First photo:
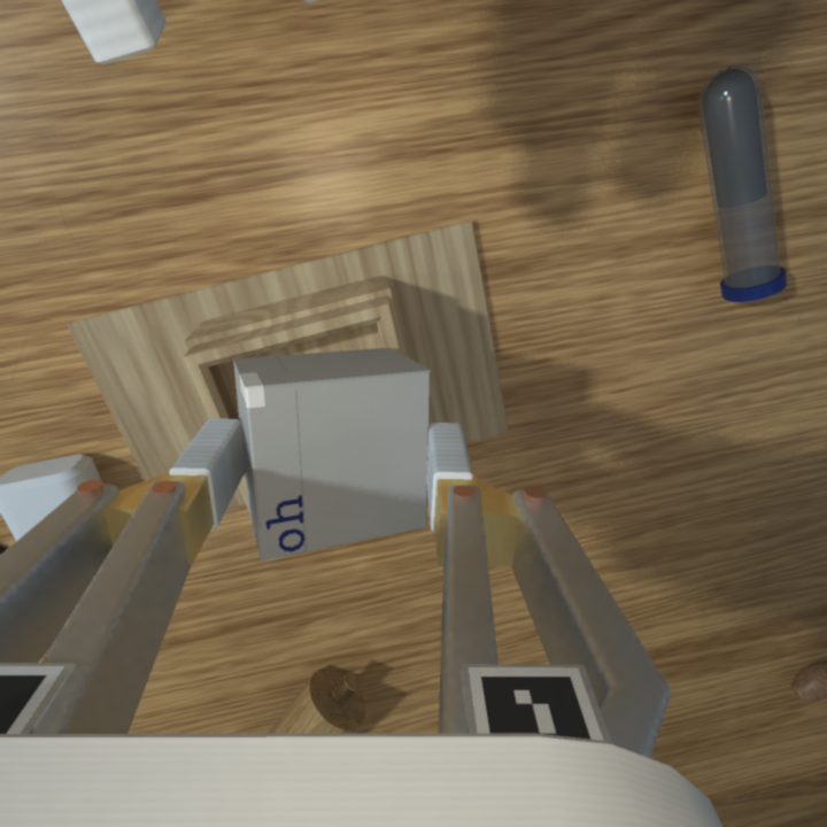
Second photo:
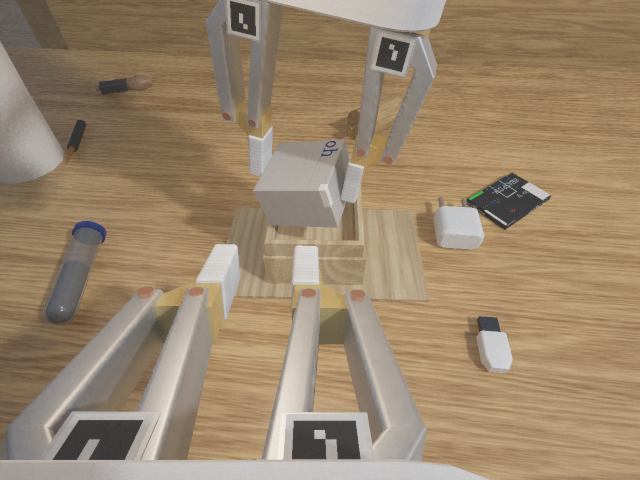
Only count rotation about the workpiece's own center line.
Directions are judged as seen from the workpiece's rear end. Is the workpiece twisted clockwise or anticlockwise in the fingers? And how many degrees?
Anticlockwise, 1°
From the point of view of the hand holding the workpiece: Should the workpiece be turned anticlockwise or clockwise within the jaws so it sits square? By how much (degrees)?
Clockwise, 1°
